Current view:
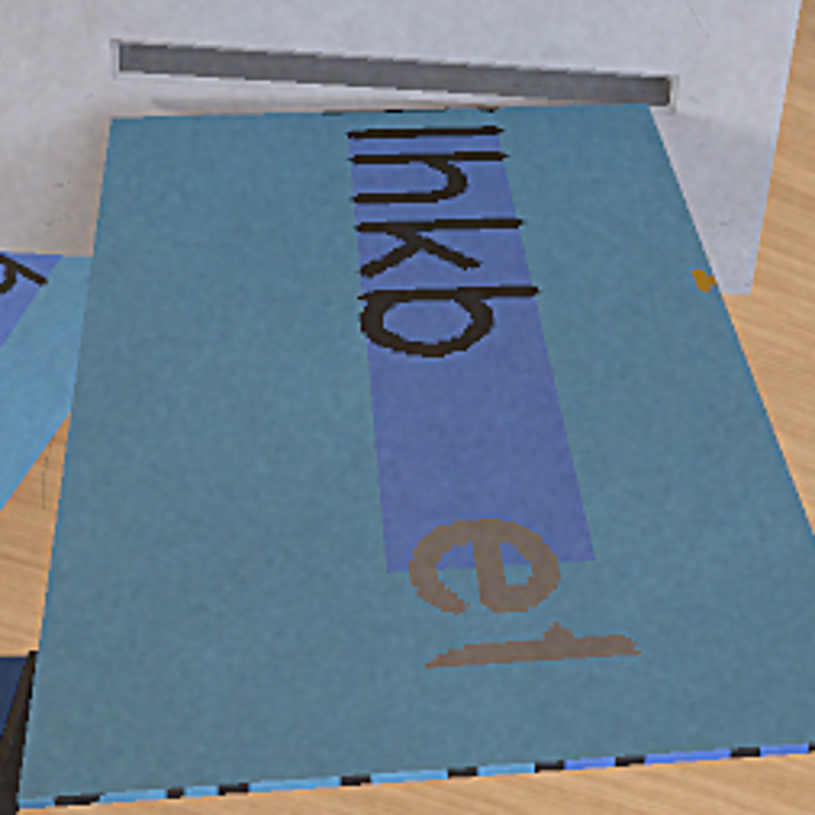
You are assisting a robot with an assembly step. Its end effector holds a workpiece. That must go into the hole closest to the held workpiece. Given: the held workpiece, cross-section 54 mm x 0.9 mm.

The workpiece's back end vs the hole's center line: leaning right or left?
right
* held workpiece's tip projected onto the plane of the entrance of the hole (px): (385, 100)
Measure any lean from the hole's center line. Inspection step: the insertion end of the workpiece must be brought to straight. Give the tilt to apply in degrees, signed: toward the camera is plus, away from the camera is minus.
-2°
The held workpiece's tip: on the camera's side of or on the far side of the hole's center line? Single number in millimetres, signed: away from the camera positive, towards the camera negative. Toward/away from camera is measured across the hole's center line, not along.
2.6
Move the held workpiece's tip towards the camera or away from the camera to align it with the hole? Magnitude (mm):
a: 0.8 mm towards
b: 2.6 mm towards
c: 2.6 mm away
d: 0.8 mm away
b
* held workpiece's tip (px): (384, 113)
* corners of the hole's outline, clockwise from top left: (116, 45), (673, 81), (669, 109), (118, 74)
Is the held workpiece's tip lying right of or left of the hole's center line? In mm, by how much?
left, 0.8 mm
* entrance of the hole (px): (396, 77)
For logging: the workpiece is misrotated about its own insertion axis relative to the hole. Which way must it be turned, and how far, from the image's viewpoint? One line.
clockwise 3 degrees
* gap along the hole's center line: 3.1 mm
